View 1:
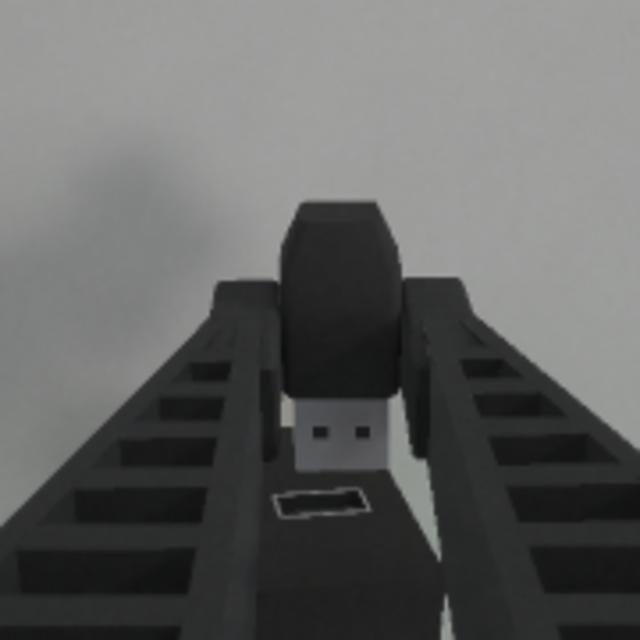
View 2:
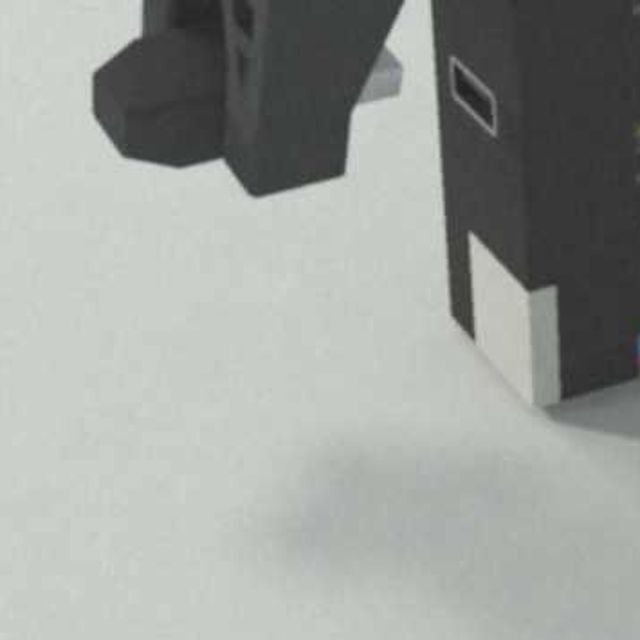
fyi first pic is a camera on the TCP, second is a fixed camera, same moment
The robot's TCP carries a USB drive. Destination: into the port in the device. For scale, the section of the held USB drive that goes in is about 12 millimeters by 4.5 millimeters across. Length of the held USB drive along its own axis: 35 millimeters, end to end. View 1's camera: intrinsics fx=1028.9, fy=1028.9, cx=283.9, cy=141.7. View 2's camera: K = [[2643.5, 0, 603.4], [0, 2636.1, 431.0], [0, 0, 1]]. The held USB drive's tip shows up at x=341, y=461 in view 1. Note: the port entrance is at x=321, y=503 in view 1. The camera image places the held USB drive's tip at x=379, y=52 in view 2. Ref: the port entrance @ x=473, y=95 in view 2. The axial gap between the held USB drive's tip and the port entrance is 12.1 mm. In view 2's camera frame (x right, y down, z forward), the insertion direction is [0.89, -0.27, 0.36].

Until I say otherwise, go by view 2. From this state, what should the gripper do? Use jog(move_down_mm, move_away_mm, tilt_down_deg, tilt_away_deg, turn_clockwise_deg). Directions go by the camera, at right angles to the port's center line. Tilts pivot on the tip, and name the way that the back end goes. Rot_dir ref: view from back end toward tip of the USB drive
jog(7.7, 4.6, 0, 6, -13)
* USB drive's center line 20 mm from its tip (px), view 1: x=340, y=322
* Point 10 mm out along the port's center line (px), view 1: x=326, y=439
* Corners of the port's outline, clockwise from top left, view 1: x=275, y=496, x=358, y=490, x=367, y=509, x=282, y=516
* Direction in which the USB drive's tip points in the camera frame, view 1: [0.02, 0.95, 0.31]
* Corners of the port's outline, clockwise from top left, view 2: x=452, y=59, x=493, y=98, x=494, y=132, x=454, y=93
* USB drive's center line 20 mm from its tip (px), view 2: x=227, y=87
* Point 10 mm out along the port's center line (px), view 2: x=398, y=113
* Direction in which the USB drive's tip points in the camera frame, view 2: [0.85, -0.27, 0.46]
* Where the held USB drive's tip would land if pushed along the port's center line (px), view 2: x=471, y=31
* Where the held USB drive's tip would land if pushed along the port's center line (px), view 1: x=334, y=542
